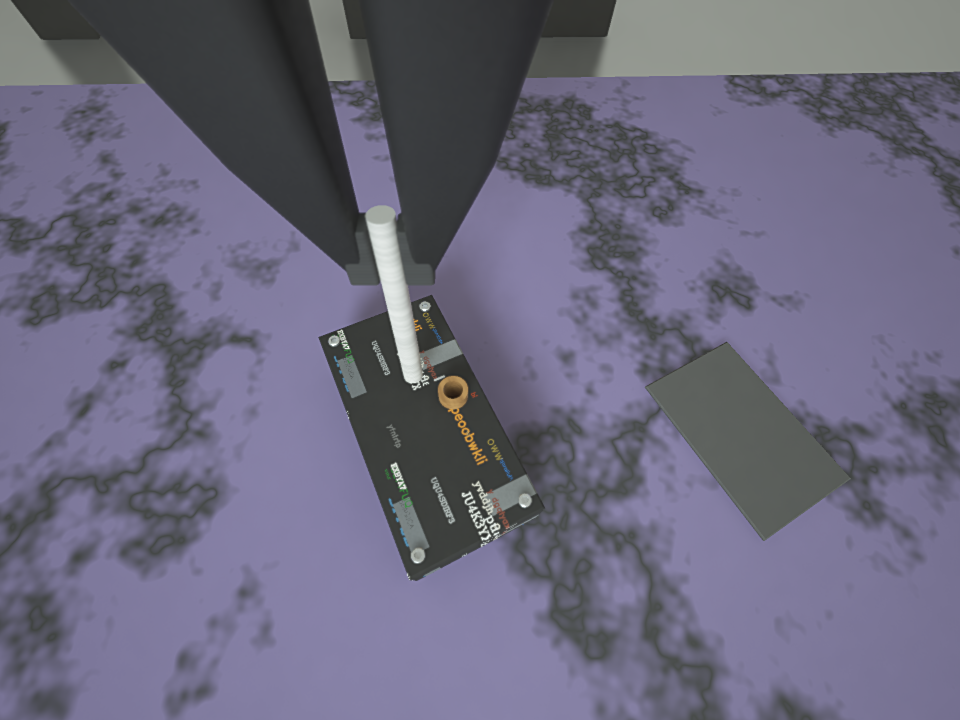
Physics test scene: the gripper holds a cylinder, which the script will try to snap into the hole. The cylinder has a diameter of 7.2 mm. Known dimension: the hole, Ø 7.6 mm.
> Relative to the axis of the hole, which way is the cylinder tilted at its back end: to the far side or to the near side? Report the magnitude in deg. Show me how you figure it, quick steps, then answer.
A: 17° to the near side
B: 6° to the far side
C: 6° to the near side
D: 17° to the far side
If it were straight, the cylinder would be seen about 26° from end-on
It's seen about 32° from end-on
Its back end leans 32 - 26 = 6° to the far side, so its leading end points to the near side
Answer: B
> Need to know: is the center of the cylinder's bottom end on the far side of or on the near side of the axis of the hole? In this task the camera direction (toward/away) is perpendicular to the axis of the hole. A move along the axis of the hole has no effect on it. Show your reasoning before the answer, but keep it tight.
Leading end at (413, 375), hole at (453, 389)
Gap along the axis ≈ 1.7 mm
Pushed straight in, it lands at (413, 377)
Its miss has a component of 18.5 px to the far side
Scale that way ≈ 2.39 px/mm
Offset = 18.5 / 2.39 = 7.7 mm
Answer: Far side
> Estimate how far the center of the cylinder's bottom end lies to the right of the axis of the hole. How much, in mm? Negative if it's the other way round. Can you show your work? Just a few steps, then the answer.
Leading end at (413, 375), hole at (453, 389)
Gap along the axis ≈ 1.7 mm
Pushed straight in, it lands at (413, 377)
Its miss has a component of 36.8 px left
Scale that way ≈ 2.64 px/mm
Offset = 36.8 / 2.64 = 13.9 mm
Answer: -13.9
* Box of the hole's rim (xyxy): [443, 380, 462, 398]
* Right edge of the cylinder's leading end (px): (422, 373)
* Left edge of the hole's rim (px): (443, 391)
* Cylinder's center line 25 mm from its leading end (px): (405, 335)
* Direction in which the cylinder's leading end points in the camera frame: [-0.02, 0.55, 0.83]
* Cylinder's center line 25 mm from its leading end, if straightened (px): (405, 342)
